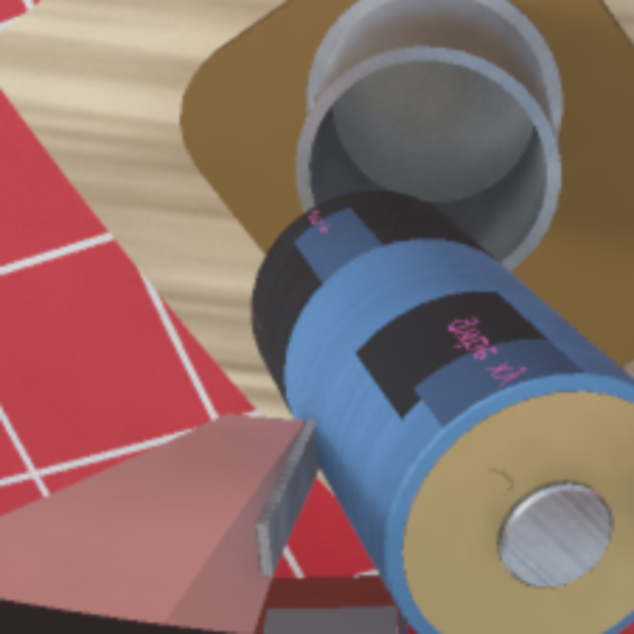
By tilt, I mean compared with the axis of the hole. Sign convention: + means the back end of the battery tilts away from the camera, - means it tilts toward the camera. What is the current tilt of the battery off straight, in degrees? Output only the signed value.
-7
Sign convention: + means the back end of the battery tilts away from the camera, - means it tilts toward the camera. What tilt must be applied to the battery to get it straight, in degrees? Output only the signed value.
+7
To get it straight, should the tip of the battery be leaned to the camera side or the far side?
Lean it 7° to the camera side.
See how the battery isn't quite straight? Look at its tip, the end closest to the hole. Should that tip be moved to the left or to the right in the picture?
Right
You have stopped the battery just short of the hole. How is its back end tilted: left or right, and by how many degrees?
Right, 19°
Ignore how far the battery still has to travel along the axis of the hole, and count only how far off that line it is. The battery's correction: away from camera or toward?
Toward the camera.
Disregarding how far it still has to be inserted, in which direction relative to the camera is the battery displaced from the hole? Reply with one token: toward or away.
away
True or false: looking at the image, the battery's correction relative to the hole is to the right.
True
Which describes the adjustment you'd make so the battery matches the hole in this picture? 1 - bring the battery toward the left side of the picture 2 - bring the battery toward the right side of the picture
2
